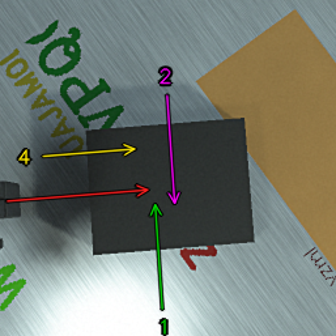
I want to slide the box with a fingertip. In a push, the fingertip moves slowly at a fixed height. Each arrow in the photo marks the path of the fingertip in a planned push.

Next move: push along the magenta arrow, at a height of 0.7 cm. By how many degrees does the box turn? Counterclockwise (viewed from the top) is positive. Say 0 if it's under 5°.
0
